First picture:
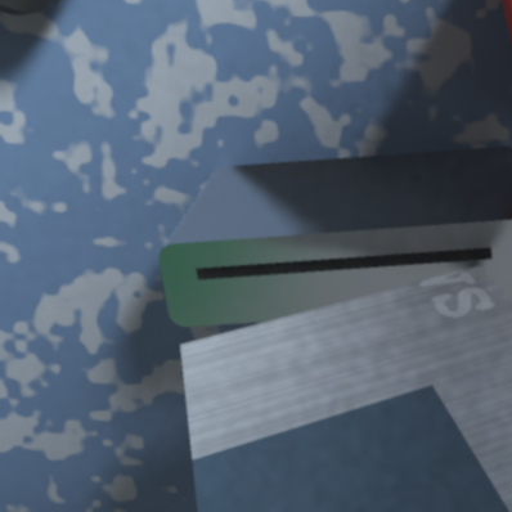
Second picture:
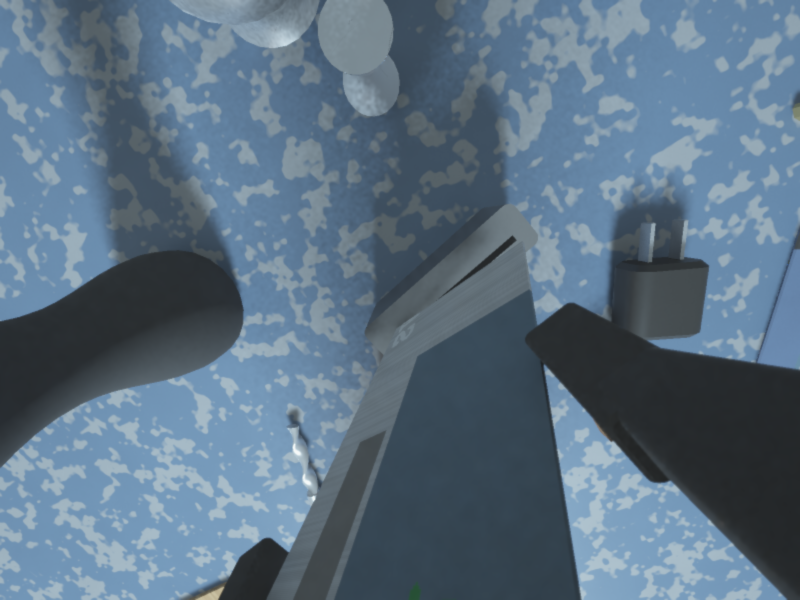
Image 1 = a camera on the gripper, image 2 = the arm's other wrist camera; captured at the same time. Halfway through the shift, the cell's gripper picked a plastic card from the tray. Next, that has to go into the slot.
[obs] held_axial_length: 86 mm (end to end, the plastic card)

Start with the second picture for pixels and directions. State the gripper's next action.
Tilt the plastic card's tail end 13° right and 16° up in the image, pivoting on its tip. Shift the plastic card 1.7 mm right and 1.8 mm down in the image. Then guide it straight in.
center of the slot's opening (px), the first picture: [344, 263]
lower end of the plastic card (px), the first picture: [339, 304]
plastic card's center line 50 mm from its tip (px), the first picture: [436, 494]
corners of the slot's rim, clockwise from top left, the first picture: [195, 268], [491, 247], [492, 259], [197, 280]
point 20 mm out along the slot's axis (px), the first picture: [330, 326]
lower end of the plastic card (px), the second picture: [452, 290]
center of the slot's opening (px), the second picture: [453, 290]
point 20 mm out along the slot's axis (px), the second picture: [461, 304]
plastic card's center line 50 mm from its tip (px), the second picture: [420, 405]
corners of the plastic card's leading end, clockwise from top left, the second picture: [399, 326], [518, 243], [519, 245], [400, 327]
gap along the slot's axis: 9.6 mm
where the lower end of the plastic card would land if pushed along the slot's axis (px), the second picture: [449, 285]
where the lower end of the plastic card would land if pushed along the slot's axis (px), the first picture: [346, 275]
